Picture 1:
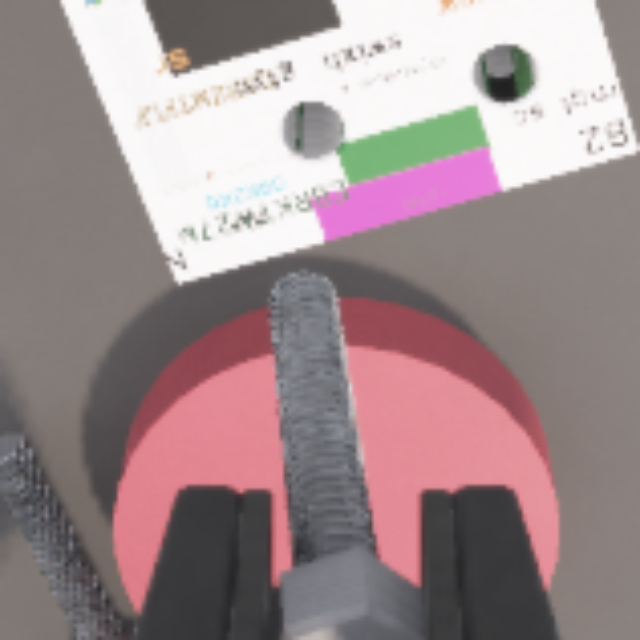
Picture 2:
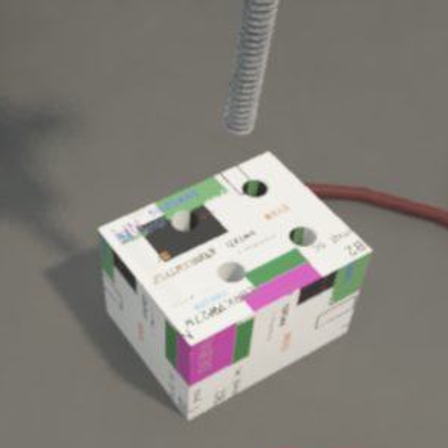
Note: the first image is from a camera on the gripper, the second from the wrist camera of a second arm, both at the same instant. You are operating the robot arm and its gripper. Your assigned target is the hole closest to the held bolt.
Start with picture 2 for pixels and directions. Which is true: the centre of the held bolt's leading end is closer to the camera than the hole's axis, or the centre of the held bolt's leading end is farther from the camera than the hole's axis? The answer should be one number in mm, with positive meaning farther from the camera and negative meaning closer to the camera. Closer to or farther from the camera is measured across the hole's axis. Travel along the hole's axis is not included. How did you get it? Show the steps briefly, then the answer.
Picture 2: tip at (238, 126), hole at (231, 270)
Picture 1: tip at (302, 300), hole at (312, 131)
Let g be the gap along the axis, d the offset away from picture 2's camera, and s the offset to the right in picture 2
s ≈ -1.3 mm
In picture 2 it looks 27.8 mm out along the axis: 0.66 g + 0.75 d = 27.8
In picture 1 it looks 14.1 mm out along the axis: 0.45 g - 0.85 d + 0.28 s = 14.1
Solving: g = 38.4 mm, d = 3.3 mm
Answer: +3.3

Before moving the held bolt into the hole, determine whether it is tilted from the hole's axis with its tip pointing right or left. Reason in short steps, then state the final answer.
Tip at (238, 126)
20 mm back along its center line: (256, 28)
If it were straight, that would be at (247, 31)
The difference has a component of 8.8 px right
At about 5.8 px/mm, that's 8.8 / 5.8 = 1.5 mm
Its back end leans asin(1.5 / 20) = 4° that way, so its tip points left
Answer: left

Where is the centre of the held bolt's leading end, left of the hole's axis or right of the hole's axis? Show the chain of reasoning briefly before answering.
Tip at (238, 126), hole at (231, 270)
Gap along the axis ≈ 38.3 mm
Pushed straight in, it lands at (226, 259)
Its miss has a component of 5.7 px left
Scale that way ≈ 4.27 px/mm
Offset = 5.7 / 4.27 = 1.3 mm
Answer: left

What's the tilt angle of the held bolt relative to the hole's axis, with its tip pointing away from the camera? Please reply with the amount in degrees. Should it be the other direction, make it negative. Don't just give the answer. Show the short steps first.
If it were straight, the held bolt would be seen about 52° from end-on
It's seen about 55° from end-on
Its back end leans 55 - 52 = 3° farther from the camera, so its tip points closer to the camera
Answer: -3
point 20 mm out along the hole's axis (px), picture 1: (308, 228)
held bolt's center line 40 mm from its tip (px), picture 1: (344, 629)
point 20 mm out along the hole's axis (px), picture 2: (237, 208)
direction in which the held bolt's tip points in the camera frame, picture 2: [-0.08, 0.59, 0.80]
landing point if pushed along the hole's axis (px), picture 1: (311, 100)

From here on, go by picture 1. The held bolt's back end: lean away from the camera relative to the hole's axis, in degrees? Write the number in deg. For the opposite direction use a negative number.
-1
